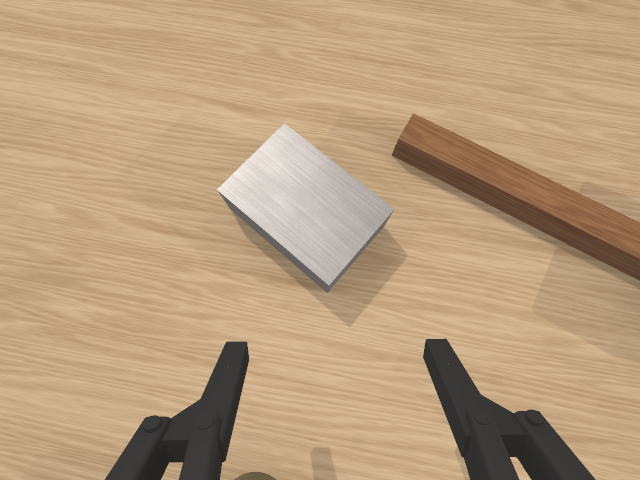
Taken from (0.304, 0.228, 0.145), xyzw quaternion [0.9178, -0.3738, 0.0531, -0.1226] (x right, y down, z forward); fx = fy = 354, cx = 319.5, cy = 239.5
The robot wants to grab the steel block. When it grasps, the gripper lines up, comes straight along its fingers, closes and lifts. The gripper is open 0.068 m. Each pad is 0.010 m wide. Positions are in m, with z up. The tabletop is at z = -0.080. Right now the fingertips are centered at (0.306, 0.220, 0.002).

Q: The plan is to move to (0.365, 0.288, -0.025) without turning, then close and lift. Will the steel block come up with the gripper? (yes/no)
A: no
